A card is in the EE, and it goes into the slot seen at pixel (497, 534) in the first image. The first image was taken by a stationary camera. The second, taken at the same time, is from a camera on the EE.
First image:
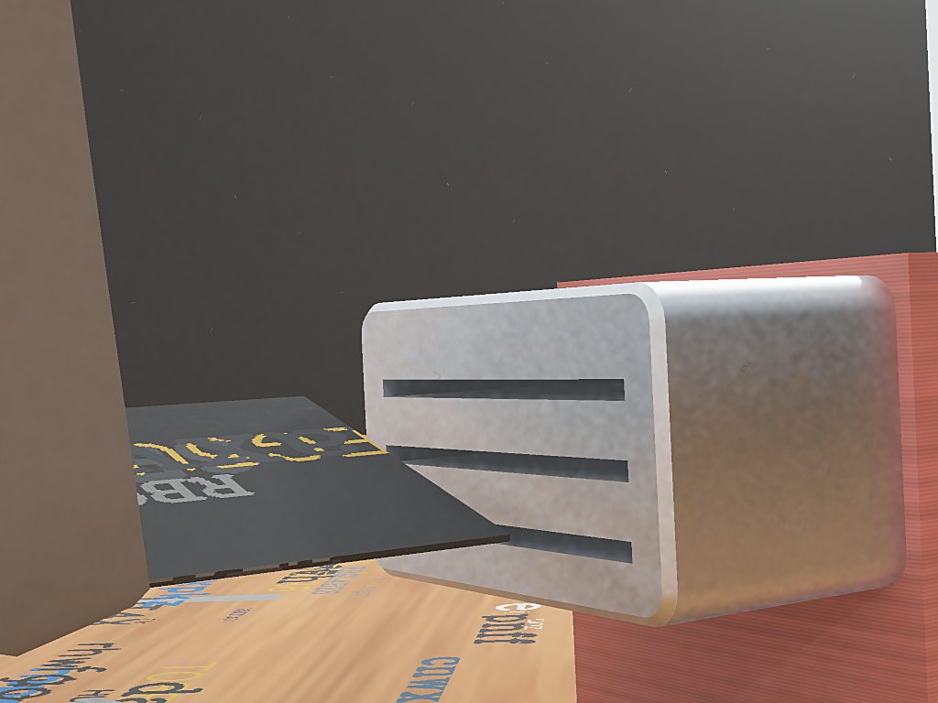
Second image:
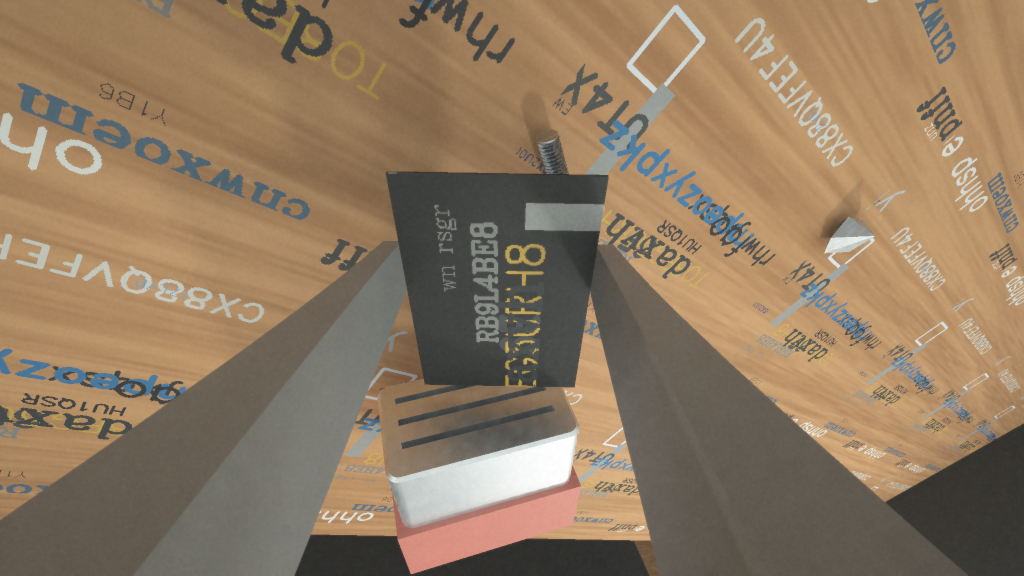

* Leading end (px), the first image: [397, 461]
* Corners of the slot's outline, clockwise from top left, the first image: [389, 510], [631, 541], [632, 563], [389, 527]
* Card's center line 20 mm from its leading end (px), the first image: [259, 474]
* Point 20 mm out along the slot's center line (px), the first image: [362, 551]
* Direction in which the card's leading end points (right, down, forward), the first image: [0.84, -0.04, 0.54]
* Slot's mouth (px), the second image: [468, 384]
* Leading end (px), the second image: [499, 385]
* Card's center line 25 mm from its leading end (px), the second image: [499, 339]
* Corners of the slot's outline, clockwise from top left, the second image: [394, 398], [536, 366], [538, 370], [395, 404]
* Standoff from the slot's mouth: 8.7 mm
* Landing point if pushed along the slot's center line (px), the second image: [499, 399]
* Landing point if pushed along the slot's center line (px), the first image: [453, 456]
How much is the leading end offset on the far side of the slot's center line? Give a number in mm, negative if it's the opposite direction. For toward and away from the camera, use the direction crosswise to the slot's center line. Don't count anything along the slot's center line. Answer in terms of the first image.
8.5
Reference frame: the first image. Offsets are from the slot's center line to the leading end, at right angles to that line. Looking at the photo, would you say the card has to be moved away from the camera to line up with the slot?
No
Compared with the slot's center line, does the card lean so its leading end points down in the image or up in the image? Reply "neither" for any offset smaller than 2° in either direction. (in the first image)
neither
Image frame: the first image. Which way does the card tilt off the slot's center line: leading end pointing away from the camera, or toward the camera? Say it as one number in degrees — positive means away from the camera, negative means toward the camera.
0
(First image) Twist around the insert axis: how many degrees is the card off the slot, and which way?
17°, clockwise
